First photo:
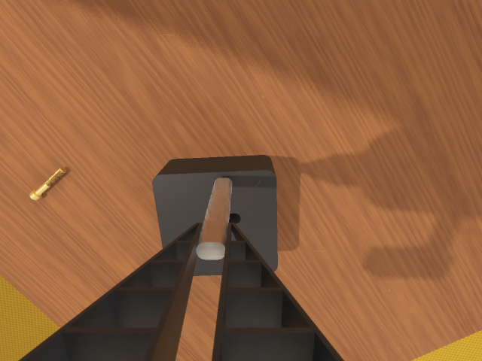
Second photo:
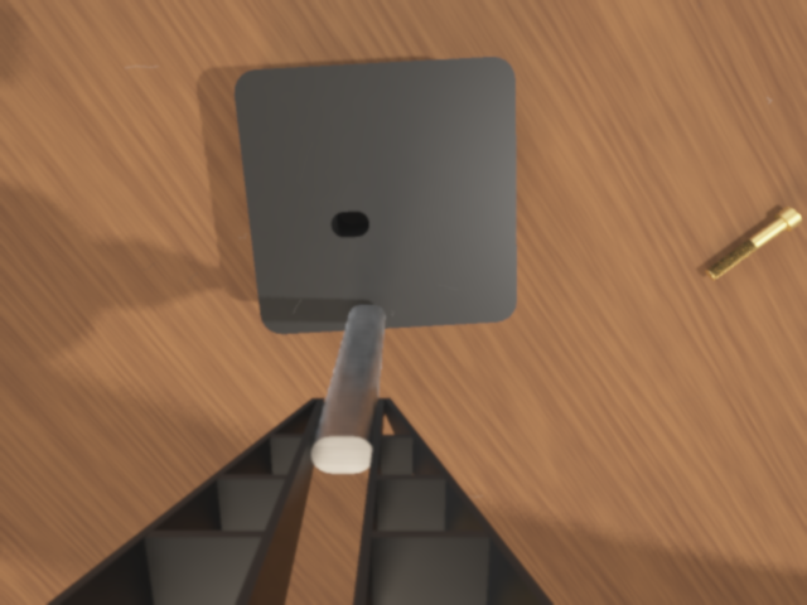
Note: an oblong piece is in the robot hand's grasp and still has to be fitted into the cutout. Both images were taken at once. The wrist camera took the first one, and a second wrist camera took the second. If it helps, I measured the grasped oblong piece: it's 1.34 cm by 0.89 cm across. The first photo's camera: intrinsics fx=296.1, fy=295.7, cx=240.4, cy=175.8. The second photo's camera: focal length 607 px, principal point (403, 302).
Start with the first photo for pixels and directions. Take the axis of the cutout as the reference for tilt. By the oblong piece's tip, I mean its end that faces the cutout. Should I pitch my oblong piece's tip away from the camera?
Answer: No.

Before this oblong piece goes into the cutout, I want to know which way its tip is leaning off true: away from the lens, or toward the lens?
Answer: Away from the lens

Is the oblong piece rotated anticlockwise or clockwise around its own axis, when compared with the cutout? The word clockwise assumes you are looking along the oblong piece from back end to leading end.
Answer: clockwise

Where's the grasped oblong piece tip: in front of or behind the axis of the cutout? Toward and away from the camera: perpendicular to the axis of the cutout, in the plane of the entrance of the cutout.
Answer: in front

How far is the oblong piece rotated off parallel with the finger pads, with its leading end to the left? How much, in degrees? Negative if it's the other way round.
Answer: 0
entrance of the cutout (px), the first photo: (232, 218)
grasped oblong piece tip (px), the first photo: (223, 183)
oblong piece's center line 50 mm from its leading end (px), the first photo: (218, 210)
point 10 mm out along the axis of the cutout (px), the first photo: (231, 224)
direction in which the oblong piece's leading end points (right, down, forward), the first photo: [0.00, -0.29, 0.96]
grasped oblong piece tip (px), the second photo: (367, 316)
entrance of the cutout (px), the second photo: (350, 224)
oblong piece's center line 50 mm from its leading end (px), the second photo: (357, 371)
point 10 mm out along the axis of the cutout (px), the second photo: (348, 228)
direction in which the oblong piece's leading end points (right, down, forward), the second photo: [0.00, -0.29, 0.96]
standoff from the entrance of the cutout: 6.5 mm
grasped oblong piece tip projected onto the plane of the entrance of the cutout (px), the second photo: (368, 311)
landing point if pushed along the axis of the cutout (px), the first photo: (223, 180)

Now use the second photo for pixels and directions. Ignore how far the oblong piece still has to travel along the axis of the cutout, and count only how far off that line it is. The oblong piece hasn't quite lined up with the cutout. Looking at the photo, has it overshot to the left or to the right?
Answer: It has overshot to the right.
